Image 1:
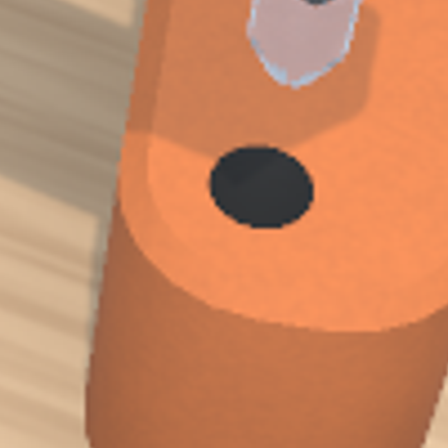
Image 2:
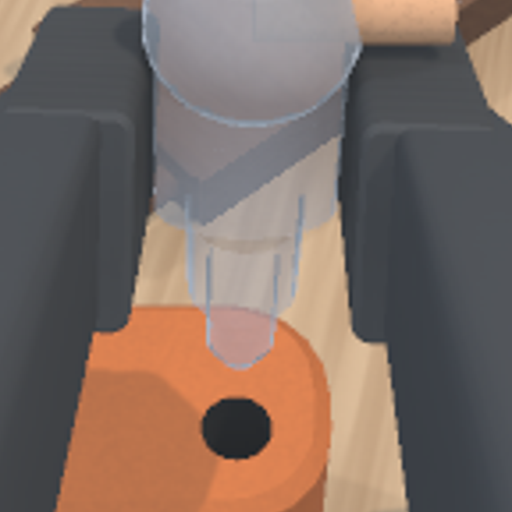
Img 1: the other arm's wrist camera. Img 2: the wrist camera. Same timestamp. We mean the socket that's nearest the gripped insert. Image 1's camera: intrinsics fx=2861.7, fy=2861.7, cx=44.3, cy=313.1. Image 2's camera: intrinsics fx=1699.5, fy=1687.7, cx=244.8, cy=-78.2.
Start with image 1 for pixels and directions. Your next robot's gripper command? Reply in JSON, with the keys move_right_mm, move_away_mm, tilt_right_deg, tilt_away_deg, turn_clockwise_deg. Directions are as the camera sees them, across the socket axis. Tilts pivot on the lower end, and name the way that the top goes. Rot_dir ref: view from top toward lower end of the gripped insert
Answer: {"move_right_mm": -0.3, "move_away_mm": 0.0, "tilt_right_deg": 0, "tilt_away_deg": 0, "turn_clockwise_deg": 0}
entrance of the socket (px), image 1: [261, 186]
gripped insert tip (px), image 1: [292, 66]
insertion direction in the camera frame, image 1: [-0.07, 0.58, 0.81]
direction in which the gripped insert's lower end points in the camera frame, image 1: [-0.07, 0.58, 0.81]
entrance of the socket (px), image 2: [236, 427]
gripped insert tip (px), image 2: [239, 354]
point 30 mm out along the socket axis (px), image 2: [244, 229]
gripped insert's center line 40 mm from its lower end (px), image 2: [251, 43]
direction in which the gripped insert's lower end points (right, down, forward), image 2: [-0.03, 0.74, 0.67]
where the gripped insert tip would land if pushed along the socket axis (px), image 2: [236, 425]
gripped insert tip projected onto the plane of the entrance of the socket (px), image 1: [265, 187]
